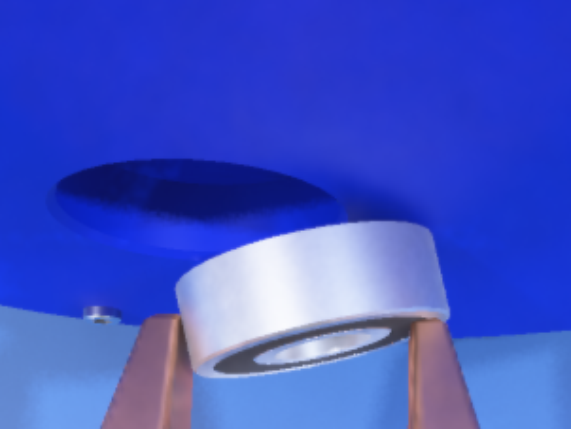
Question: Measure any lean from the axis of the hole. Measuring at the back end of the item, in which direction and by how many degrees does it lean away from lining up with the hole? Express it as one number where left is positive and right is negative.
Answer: -13°
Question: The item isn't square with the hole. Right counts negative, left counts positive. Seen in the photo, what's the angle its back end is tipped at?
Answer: -13°
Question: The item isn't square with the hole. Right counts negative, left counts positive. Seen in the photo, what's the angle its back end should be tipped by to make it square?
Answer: 13°
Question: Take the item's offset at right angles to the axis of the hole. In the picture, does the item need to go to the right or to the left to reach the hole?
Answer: It needs to go to the left.
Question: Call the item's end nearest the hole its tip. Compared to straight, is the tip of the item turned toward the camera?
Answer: Yes
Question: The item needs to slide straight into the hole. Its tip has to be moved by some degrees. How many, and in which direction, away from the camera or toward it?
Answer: 2 degrees, away from the camera.
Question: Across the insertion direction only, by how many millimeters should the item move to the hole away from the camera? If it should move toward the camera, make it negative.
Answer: -4.7 mm
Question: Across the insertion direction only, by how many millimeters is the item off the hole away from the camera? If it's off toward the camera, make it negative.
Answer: +4.7 mm
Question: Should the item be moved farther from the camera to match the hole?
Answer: No
